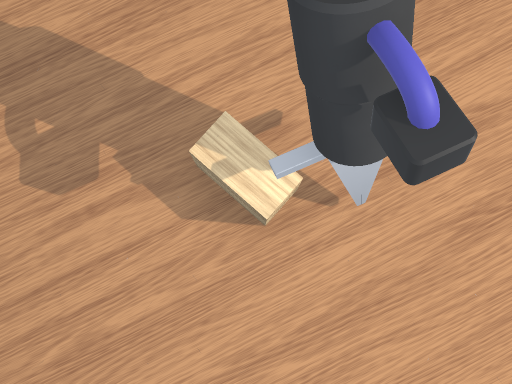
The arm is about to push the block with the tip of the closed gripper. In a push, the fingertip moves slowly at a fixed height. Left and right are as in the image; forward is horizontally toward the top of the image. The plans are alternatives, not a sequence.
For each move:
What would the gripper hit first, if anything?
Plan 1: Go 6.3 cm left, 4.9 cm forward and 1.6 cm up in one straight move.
Nothing
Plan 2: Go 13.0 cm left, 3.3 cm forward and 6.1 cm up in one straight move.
The block
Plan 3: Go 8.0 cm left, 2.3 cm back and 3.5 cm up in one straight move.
The block
